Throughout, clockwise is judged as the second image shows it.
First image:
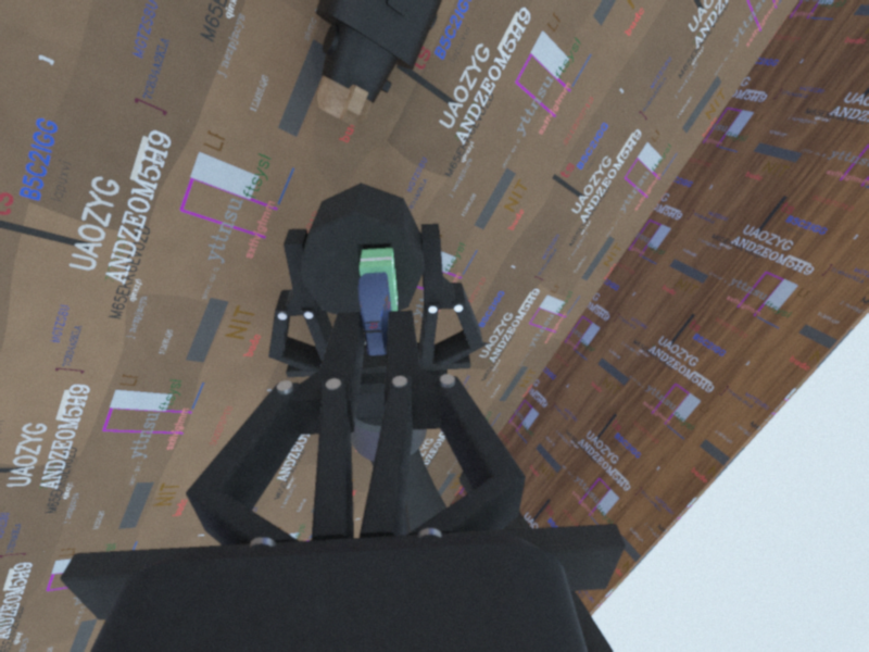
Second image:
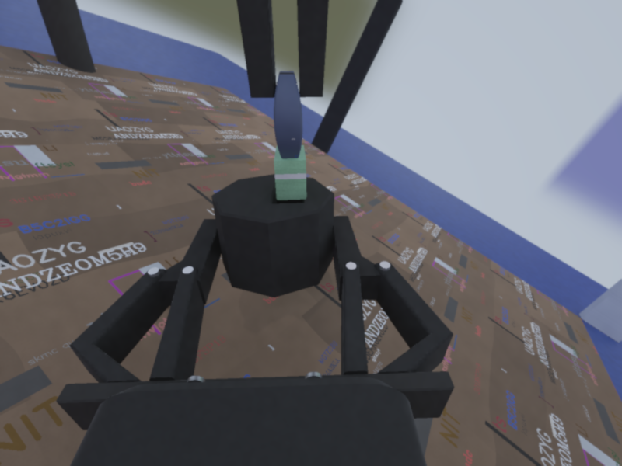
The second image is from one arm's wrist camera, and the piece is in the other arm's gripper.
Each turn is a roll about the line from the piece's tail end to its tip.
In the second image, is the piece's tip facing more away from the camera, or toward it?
Away
